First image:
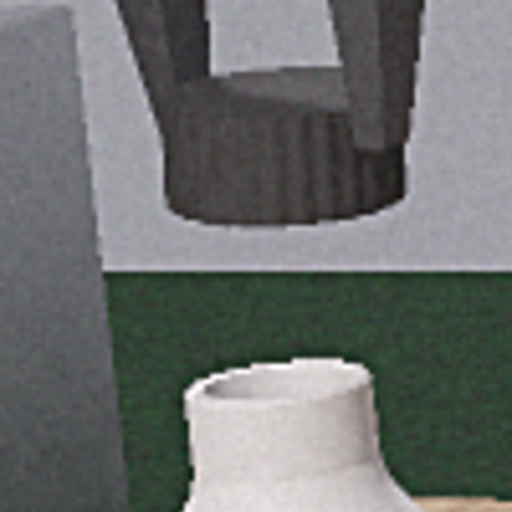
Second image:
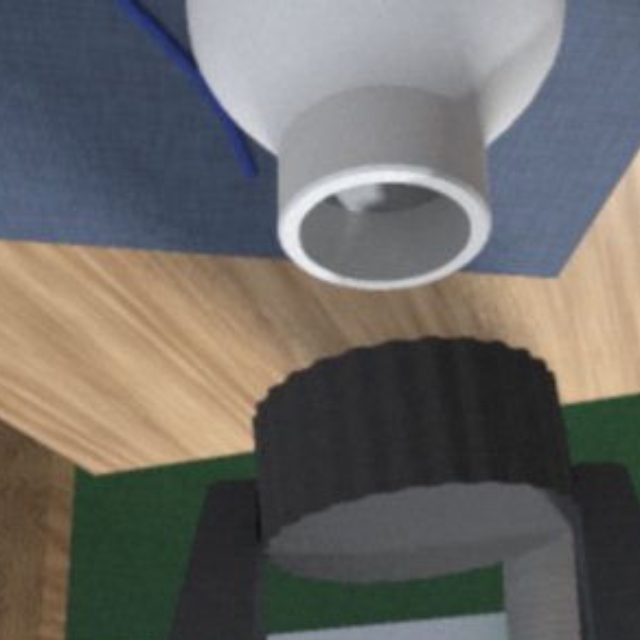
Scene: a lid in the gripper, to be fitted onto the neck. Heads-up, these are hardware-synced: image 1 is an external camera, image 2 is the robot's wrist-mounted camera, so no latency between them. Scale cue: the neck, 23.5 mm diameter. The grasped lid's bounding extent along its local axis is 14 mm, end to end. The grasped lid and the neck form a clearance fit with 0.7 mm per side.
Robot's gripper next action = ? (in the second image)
Tilt the lid's tail end 5° left, pivoting on its leading end. Shift the lid 1.3 mm left and 3.7 mm to the far side. Then slide it straight on.
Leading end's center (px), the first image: (286, 198)
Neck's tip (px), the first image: (277, 381)
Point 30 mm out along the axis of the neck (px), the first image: (251, 146)
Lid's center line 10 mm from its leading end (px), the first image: (282, 120)
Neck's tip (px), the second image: (384, 235)
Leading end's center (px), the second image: (404, 410)
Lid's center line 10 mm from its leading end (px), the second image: (417, 503)
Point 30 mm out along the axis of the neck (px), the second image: (394, 491)
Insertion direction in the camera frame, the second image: [-0.03, -0.95, 0.30]
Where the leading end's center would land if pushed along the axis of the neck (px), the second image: (396, 215)
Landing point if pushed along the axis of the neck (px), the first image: (305, 375)
